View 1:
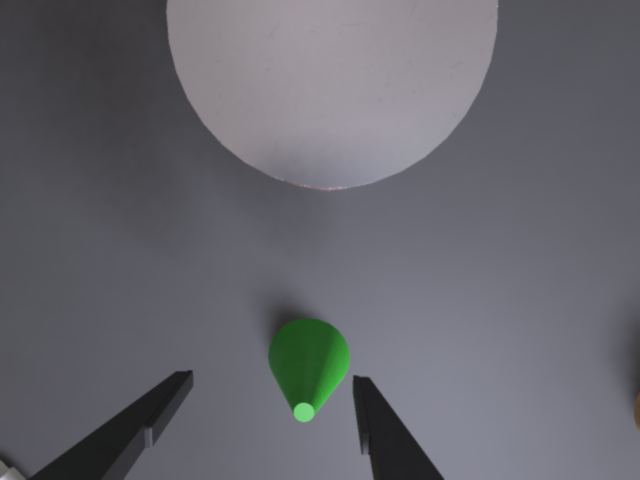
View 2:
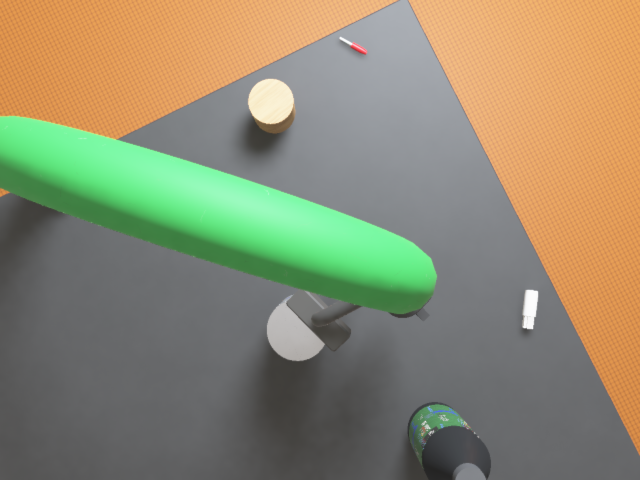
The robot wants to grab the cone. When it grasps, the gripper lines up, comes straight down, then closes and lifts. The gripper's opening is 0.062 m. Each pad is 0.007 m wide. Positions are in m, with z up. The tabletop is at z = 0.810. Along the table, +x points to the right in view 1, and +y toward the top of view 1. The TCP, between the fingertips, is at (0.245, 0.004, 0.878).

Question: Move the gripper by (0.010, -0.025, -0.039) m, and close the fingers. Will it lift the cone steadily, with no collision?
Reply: Yes

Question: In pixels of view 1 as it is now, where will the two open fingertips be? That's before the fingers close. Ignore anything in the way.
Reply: (244, 384) and (366, 388)

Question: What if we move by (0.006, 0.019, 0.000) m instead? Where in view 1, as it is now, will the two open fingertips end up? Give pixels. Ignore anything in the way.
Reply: (206, 332) and (368, 337)

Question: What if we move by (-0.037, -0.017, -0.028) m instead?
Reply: (140, 380) and (269, 384)

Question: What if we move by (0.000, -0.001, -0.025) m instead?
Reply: (213, 352) and (348, 356)

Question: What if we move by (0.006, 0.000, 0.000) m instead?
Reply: (209, 378) and (368, 382)
